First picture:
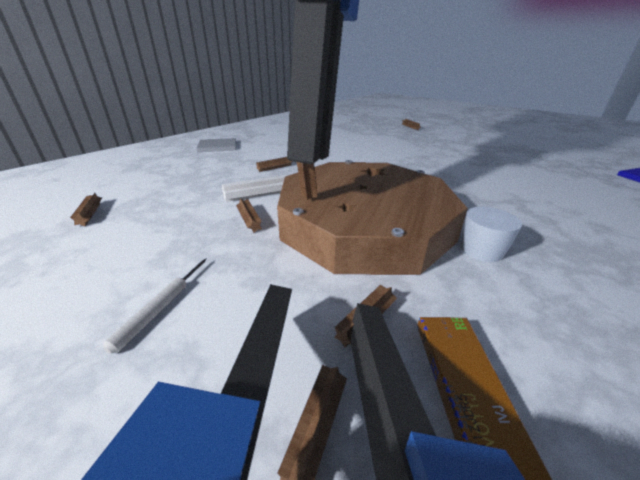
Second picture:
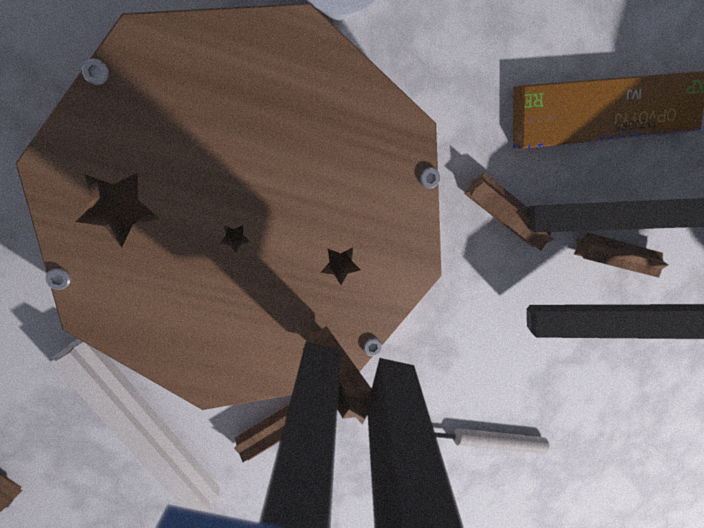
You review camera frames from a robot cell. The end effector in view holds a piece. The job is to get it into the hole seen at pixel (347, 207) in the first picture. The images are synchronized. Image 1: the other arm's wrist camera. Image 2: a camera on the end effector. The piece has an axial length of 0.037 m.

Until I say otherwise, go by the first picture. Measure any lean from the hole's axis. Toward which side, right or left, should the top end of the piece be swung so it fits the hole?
right
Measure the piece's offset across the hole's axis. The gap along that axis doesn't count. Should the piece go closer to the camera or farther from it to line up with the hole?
Closer
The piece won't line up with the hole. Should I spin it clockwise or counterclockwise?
Spin it 4° clockwise.
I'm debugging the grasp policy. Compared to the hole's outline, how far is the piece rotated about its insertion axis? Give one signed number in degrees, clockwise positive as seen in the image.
-4°
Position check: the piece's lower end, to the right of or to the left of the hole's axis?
Left
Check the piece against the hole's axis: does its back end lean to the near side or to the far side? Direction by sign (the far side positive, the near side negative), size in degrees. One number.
-11
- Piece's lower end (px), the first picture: [310, 194]
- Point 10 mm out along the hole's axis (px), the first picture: [348, 192]
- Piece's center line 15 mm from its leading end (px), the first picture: [307, 174]
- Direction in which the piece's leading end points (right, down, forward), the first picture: [0.08, 0.72, 0.69]
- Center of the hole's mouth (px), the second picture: [340, 264]
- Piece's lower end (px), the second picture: [317, 340]
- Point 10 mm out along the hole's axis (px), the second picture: [345, 274]
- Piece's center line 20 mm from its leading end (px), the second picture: [339, 373]
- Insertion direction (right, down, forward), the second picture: [-0.18, -0.27, 0.95]
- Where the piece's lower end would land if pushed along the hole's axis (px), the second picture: [316, 336]
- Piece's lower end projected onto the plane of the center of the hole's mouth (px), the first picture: [310, 199]
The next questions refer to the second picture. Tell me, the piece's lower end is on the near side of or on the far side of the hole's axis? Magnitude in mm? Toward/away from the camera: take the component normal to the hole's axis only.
20 mm to the far side
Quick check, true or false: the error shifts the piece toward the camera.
False
